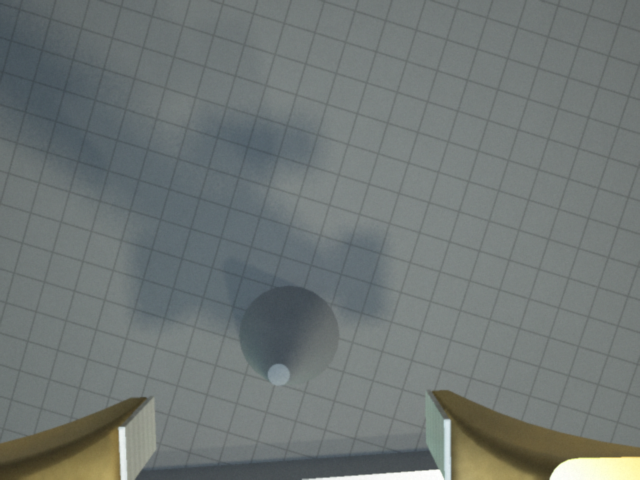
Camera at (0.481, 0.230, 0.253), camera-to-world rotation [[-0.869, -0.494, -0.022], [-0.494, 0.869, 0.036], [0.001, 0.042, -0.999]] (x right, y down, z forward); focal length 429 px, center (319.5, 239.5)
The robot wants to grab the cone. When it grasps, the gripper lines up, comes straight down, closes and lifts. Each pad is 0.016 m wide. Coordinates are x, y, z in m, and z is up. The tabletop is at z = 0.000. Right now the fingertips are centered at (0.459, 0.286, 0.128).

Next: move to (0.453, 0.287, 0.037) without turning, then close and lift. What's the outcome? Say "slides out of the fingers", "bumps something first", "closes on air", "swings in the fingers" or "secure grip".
secure grip

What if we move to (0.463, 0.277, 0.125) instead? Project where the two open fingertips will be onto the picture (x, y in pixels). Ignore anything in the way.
(162, 388) and (426, 382)

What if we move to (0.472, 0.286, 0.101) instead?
(151, 370) and (375, 364)
